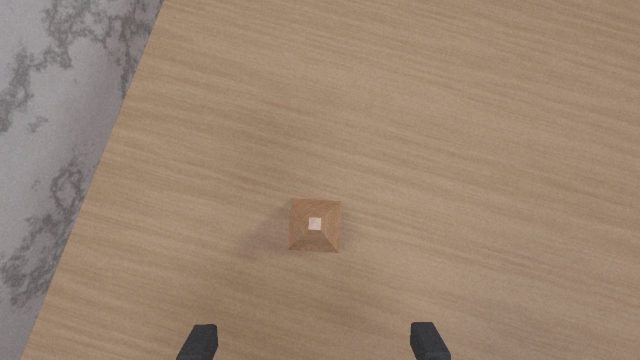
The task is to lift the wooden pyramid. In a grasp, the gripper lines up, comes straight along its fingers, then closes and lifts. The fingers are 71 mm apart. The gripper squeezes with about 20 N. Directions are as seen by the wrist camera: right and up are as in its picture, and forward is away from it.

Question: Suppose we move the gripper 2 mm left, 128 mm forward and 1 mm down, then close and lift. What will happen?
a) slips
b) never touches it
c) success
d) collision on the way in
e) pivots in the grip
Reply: b

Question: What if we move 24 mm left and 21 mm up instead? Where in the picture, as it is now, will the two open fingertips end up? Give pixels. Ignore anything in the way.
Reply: (153, 277) and (345, 275)
